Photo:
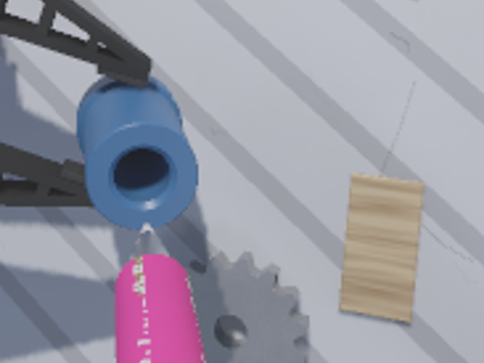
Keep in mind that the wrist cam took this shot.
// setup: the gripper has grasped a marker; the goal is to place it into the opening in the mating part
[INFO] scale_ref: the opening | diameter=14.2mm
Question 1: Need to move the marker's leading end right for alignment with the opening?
yes

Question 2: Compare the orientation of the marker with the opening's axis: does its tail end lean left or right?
left

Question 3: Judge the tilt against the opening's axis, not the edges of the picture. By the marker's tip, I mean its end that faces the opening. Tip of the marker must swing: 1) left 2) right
1

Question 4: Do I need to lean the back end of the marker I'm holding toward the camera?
No.

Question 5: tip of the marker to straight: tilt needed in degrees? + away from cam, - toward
-2°

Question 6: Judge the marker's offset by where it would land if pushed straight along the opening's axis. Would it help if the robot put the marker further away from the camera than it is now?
Yes

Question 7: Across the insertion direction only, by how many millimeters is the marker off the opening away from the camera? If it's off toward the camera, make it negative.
-1.3 mm

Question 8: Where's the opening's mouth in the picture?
[142, 177]

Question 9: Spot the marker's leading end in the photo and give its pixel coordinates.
[146, 226]

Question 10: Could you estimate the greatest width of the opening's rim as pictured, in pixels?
58

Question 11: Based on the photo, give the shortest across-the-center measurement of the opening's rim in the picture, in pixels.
54

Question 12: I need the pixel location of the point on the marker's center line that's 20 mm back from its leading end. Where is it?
[151, 271]

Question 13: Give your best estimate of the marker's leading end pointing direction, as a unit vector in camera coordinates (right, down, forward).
[0.00, -0.20, 0.98]

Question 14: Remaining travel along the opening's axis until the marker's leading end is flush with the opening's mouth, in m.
0.0292 m

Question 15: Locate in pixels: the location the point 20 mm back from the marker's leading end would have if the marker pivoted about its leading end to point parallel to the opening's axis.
[157, 273]

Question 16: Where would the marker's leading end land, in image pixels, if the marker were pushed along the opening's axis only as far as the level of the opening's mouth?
[134, 174]

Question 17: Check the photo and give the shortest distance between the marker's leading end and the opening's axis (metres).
0.0023
